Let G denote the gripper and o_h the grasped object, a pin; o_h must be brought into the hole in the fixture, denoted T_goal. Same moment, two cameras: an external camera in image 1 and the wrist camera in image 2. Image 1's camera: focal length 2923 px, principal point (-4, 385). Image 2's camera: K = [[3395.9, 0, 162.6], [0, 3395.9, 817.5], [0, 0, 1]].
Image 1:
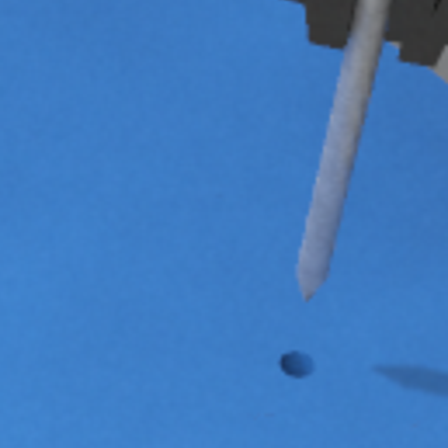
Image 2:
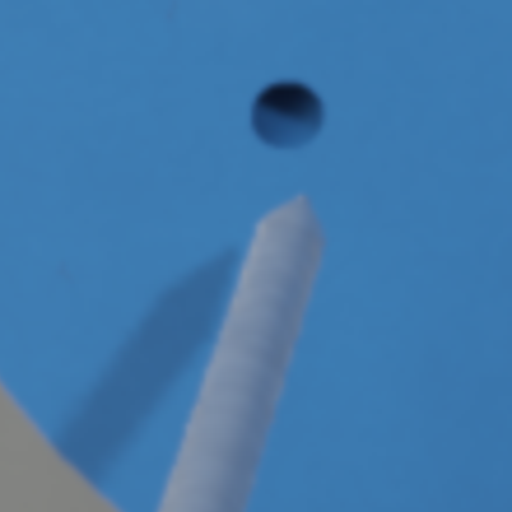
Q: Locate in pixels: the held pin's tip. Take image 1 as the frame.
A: (306, 299)
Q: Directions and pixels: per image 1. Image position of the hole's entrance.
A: (297, 364)
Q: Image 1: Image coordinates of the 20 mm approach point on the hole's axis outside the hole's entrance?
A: (317, 248)
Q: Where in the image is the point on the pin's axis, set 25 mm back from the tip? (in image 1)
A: (334, 174)
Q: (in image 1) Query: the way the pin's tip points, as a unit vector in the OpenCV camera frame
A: [-0.04, 0.52, 0.85]
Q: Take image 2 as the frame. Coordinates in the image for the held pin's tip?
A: (303, 199)
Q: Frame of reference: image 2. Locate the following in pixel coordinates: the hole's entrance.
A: (287, 115)
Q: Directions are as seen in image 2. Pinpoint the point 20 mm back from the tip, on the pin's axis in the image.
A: (252, 357)
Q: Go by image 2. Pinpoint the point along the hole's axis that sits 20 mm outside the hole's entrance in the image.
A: (296, 277)
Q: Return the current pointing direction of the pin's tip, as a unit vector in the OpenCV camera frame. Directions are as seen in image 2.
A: [0.16, -0.54, 0.83]
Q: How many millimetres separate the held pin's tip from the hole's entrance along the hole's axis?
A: 11 mm
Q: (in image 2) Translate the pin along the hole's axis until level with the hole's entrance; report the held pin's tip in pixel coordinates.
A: (298, 115)
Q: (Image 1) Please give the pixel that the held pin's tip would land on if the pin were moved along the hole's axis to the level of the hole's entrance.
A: (295, 360)
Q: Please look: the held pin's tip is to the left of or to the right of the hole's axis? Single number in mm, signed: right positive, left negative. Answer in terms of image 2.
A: 1
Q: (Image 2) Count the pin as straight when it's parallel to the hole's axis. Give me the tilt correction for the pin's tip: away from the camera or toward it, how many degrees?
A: Toward the camera, 3.7°
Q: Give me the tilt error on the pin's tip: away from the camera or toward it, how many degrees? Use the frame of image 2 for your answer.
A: Away from the camera, 3.7°
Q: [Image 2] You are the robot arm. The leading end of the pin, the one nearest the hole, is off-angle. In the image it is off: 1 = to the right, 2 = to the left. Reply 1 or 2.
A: 1
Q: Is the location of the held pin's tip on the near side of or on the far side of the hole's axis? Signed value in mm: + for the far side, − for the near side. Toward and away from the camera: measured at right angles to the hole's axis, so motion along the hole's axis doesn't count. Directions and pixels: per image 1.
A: 1
